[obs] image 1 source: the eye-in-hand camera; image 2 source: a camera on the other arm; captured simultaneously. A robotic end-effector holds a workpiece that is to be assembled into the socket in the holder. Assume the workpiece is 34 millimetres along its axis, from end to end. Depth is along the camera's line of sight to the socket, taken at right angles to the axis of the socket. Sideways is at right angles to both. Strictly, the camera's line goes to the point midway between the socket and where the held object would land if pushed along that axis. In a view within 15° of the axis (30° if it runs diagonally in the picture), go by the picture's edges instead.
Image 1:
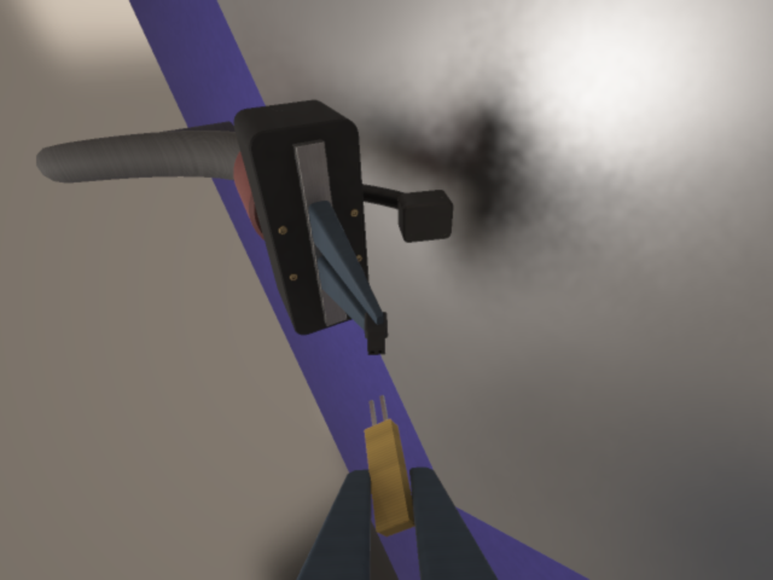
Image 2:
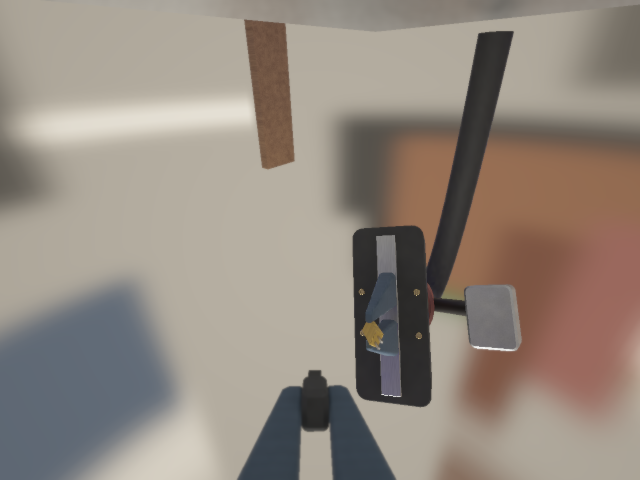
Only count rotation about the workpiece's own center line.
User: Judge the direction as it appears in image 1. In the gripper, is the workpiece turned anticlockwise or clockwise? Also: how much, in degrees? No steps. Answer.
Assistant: Anticlockwise, 26°
